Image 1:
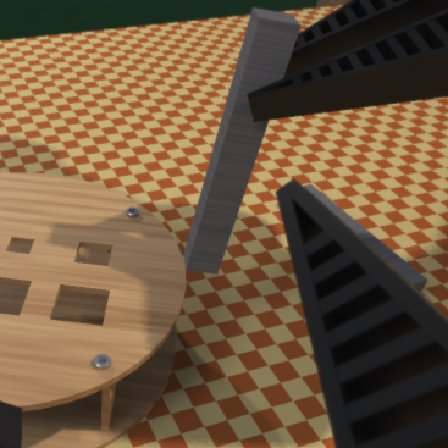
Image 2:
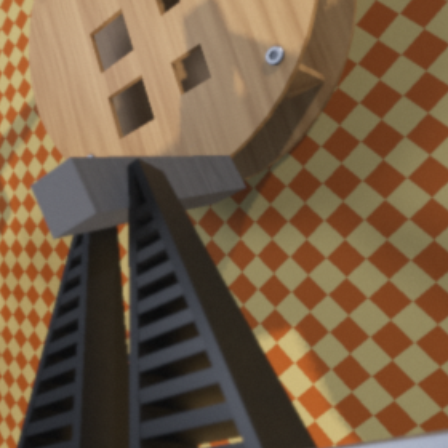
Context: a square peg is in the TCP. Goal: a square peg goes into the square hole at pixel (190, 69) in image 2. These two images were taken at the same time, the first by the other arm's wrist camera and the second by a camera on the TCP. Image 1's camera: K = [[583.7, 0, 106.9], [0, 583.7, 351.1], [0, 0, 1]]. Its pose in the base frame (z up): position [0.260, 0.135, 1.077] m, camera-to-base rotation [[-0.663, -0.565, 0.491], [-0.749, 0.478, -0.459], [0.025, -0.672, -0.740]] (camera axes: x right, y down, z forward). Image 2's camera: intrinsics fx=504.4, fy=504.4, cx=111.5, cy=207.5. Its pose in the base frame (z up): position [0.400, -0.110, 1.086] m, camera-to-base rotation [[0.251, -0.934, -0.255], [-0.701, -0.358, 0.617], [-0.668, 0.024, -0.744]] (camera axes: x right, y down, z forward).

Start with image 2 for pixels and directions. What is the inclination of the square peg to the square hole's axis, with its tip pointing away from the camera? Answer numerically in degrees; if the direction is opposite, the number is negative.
+9
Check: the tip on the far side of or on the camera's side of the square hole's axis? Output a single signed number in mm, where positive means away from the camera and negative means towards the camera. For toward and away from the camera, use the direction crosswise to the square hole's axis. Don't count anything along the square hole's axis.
-25
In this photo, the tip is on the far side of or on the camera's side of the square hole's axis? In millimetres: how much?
25 mm to the camera's side
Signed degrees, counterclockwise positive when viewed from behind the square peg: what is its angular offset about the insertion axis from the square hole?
+7
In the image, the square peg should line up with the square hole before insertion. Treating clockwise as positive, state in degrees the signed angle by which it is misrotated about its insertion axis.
-7°
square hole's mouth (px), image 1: (93, 253)
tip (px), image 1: (200, 263)
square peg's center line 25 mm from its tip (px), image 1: (217, 209)
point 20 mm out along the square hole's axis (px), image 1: (94, 213)
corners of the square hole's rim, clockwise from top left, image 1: (79, 241), (113, 245), (108, 266), (73, 262)
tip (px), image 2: (222, 179)
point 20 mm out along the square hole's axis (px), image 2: (158, 59)
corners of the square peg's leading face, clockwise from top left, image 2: (199, 172), (229, 155), (246, 187), (215, 203)
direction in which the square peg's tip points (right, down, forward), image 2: [0.55, -0.09, 0.83]
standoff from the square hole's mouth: 2 mm
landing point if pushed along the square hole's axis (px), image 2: (224, 179)
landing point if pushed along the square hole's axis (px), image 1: (199, 266)
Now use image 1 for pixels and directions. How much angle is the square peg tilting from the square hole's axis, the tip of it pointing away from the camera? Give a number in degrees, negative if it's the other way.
-6
